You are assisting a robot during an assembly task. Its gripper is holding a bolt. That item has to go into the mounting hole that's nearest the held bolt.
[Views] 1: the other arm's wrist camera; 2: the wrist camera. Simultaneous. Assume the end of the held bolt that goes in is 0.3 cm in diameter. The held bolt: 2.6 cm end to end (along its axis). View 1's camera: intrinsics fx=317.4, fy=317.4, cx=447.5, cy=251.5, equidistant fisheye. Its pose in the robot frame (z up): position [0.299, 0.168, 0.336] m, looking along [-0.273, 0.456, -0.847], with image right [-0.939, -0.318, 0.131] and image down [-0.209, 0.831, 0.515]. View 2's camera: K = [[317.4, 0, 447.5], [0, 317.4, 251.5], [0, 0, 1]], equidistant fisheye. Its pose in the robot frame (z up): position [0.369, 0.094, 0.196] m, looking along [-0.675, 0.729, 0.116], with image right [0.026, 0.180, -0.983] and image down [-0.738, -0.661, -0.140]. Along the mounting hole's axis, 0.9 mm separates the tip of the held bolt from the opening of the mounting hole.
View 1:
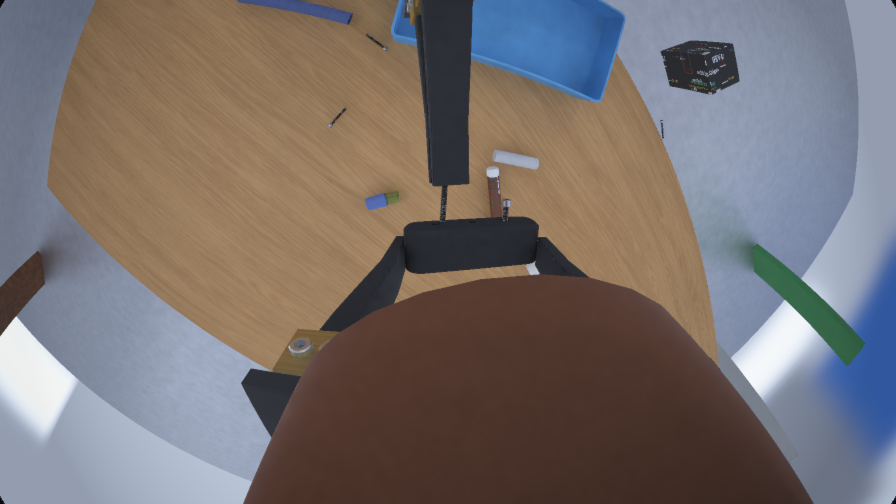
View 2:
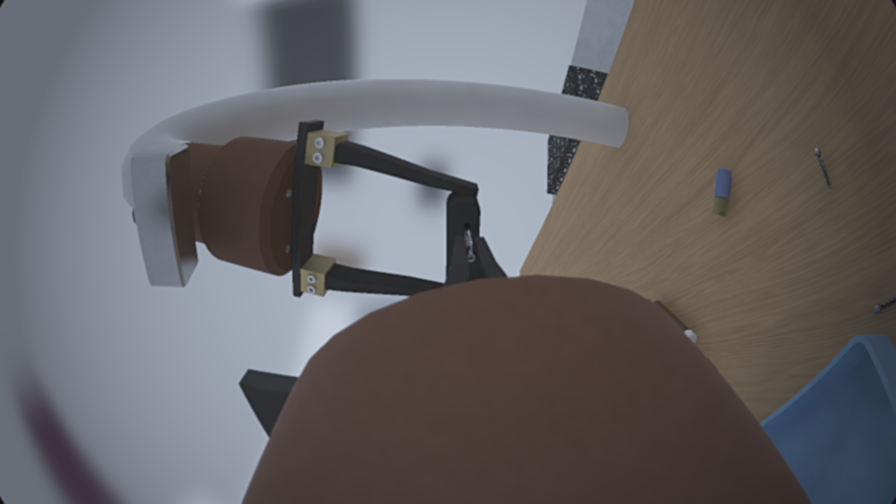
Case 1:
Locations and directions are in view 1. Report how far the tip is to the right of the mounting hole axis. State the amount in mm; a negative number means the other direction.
+3.1
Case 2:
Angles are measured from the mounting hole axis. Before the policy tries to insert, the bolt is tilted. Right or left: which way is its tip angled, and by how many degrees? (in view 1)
Left, 4 degrees
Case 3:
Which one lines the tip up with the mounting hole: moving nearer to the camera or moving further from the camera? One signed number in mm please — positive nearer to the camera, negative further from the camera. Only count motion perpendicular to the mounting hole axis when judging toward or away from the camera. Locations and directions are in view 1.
+0.6
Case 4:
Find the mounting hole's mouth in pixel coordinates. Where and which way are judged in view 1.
(435, 223)
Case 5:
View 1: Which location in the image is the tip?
(442, 221)
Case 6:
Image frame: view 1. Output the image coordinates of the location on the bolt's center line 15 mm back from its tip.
(444, 188)
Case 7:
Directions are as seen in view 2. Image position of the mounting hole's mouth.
(467, 226)
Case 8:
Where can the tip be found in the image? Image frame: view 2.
(467, 232)
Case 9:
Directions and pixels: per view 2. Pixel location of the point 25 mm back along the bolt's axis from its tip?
(470, 256)
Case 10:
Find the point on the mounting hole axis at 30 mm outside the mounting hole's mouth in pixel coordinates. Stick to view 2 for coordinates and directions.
(471, 250)
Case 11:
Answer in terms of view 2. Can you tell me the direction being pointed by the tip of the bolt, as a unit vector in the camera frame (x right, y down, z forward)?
[0.00, -0.49, 0.87]
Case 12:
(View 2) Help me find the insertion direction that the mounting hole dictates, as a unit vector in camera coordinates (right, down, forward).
[0.00, -0.43, 0.90]
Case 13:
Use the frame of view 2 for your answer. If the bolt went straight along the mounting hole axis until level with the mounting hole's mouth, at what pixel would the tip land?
(467, 231)
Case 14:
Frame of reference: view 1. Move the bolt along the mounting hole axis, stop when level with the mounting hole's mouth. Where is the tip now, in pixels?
(442, 223)
